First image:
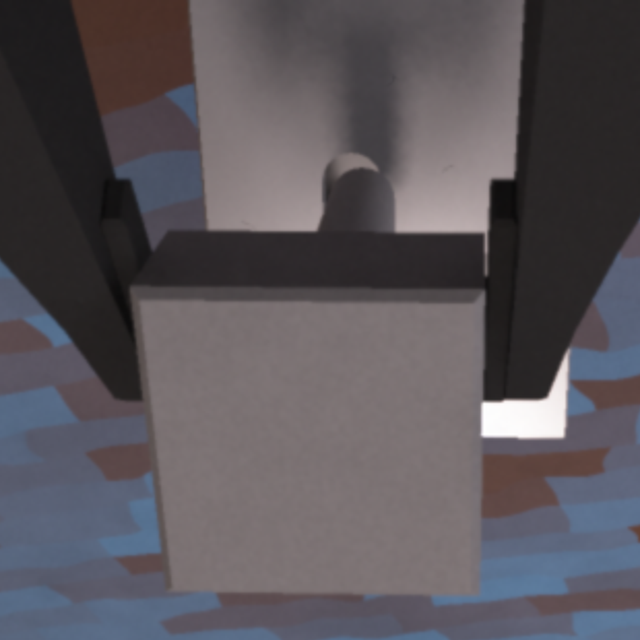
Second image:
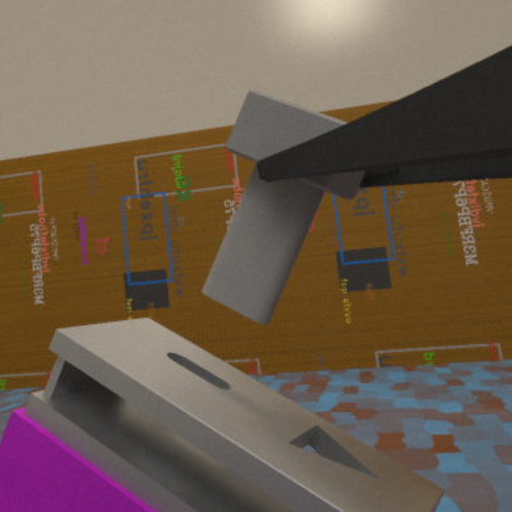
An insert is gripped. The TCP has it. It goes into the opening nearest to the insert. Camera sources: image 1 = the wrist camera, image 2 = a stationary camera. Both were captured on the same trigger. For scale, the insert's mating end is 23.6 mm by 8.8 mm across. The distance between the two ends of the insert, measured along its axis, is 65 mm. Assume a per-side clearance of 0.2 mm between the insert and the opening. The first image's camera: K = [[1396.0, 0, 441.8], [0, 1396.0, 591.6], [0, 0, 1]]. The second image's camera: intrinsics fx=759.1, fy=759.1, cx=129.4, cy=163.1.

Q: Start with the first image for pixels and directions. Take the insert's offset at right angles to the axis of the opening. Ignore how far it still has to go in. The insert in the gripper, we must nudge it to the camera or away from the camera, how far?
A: Away from the camera, 4.7 mm.

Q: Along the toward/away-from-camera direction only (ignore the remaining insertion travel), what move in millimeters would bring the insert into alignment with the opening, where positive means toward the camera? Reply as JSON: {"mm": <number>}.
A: {"mm": -4.7}

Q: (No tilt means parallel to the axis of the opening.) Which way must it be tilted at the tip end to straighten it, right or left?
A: left

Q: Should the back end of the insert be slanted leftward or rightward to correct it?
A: It should be slanted rightward.

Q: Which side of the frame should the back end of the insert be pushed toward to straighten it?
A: Right

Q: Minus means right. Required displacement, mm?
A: 2.1 mm

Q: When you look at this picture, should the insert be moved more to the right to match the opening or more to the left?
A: left
